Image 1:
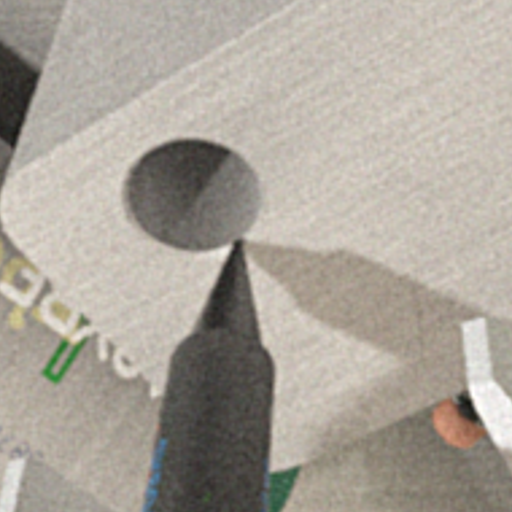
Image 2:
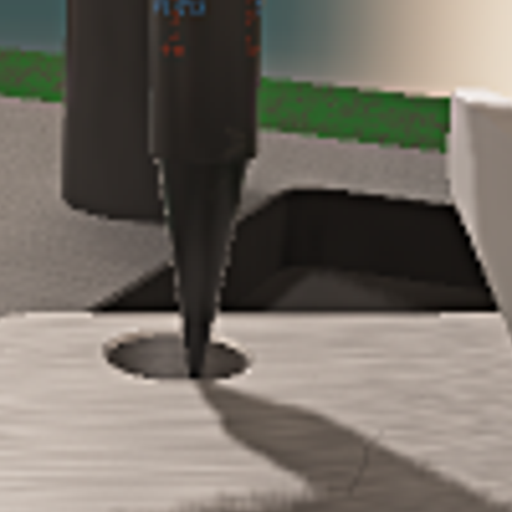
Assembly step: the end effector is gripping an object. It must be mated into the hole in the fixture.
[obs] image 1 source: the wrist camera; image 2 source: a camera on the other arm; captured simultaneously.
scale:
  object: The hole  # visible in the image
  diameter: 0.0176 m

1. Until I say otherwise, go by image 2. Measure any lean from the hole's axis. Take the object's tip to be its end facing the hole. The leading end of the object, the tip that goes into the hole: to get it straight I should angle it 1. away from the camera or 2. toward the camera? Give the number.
1
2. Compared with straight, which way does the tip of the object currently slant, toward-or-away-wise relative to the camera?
Toward the camera
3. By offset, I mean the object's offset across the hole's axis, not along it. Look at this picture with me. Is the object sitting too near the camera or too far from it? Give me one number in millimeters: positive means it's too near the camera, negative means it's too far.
+8 mm
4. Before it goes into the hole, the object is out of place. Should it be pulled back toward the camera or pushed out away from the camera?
Pushed out
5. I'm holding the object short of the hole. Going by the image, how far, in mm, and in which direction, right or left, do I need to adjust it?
2 mm, left
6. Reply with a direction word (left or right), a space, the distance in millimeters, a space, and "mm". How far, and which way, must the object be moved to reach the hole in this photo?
left 2 mm
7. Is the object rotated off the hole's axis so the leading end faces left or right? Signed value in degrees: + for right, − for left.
1
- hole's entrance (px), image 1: [194, 200]
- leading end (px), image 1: [238, 243]
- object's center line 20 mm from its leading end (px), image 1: [226, 334]
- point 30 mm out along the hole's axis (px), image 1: [179, 350]
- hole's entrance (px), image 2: [178, 354]
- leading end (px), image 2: [195, 378]
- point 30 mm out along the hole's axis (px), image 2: [190, 116]
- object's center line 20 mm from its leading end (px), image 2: [200, 212]
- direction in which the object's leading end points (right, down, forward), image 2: [-0.03, 1.00, 0.09]
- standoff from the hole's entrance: 0 mm
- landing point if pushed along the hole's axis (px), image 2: [195, 379]
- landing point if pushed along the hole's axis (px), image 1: [238, 242]
